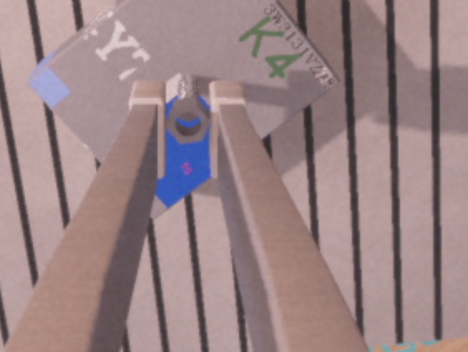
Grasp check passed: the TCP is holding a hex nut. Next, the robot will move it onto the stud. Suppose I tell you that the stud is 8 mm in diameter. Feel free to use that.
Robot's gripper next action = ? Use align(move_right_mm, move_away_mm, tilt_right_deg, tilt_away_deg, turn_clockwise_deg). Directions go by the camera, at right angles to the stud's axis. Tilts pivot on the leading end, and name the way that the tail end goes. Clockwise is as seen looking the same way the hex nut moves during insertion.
align(0.0, 0.0, 0, 0, 0)
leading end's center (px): x=188, y=115
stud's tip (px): x=188, y=111
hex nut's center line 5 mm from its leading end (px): x=188, y=122
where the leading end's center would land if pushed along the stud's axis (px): x=188, y=111
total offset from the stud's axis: 0.0 mm
